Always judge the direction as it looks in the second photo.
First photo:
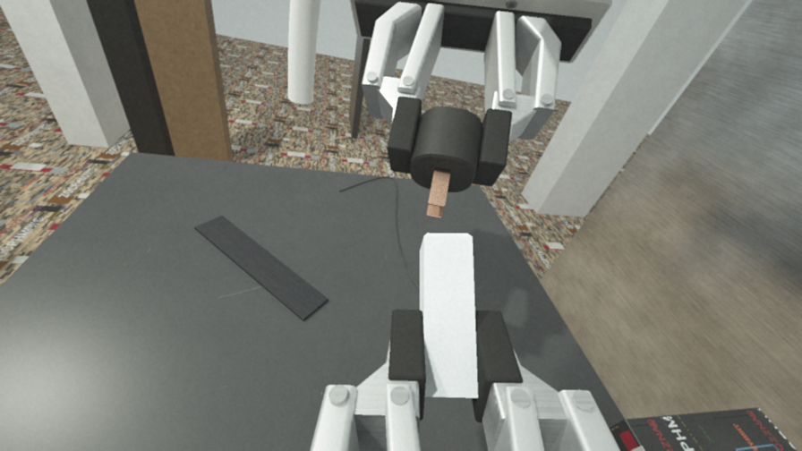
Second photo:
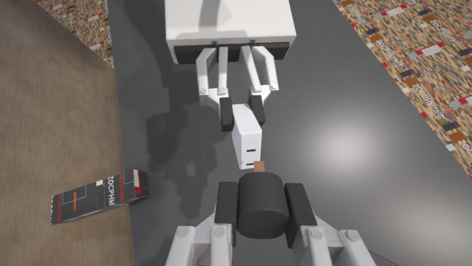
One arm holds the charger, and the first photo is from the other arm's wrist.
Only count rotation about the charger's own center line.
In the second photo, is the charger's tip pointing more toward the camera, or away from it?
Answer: Away

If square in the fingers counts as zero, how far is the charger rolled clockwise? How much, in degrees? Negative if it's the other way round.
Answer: 0
